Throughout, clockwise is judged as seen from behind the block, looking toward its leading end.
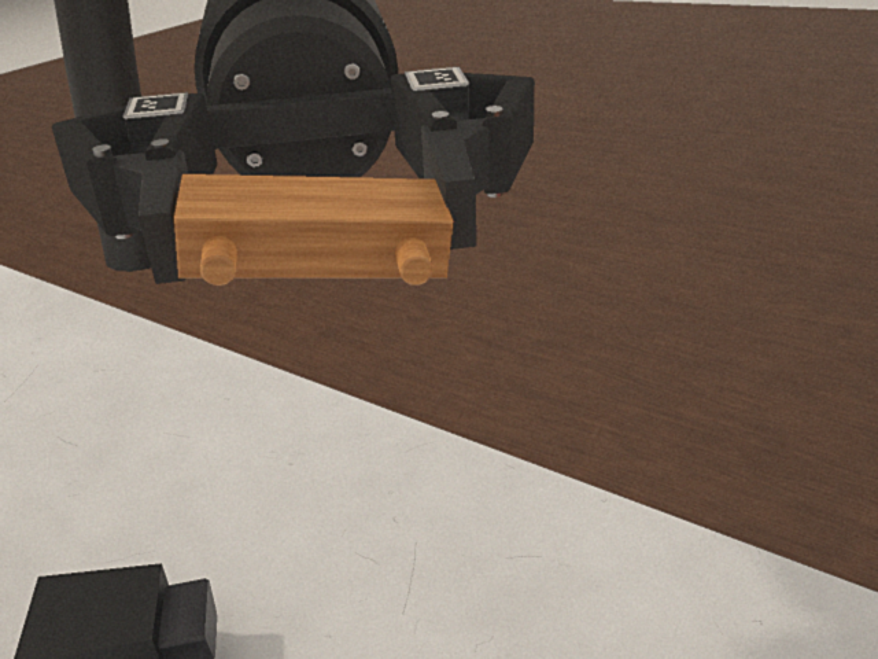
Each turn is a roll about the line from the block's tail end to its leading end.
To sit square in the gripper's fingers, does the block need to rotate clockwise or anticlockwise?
clockwise
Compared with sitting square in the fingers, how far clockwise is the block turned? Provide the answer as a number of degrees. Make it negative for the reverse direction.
-7.8
